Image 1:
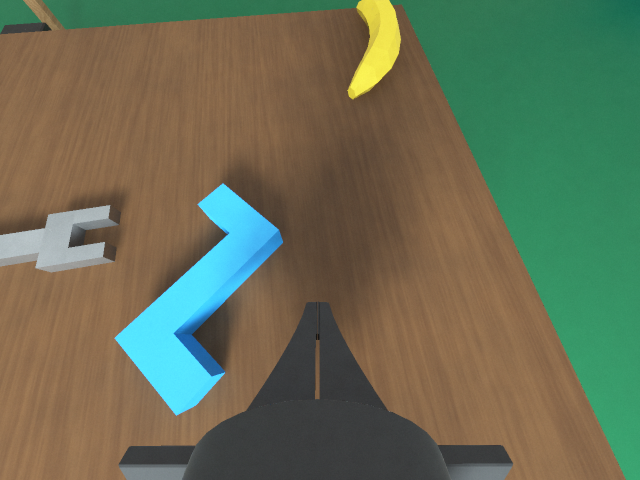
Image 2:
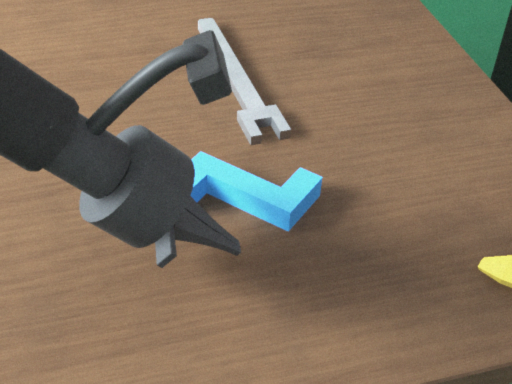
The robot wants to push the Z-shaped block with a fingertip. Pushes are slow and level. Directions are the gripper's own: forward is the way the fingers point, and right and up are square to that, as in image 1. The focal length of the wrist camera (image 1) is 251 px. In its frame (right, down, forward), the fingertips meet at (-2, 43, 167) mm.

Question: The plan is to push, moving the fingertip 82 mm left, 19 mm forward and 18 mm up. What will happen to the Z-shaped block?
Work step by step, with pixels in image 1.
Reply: The push goes from (317, 304) to (201, 265).
In image 1, it goes mostly left.
The center of mass is at (210, 283).
The push's line passes above the center of mass.
Pushing left, above the center of mass, turns it counterclockwise.
Answer: It slides, and turns counterclockwise by about 25° (seen from above).

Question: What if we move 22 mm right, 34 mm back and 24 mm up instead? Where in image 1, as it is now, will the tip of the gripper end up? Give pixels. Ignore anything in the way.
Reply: (361, 310)
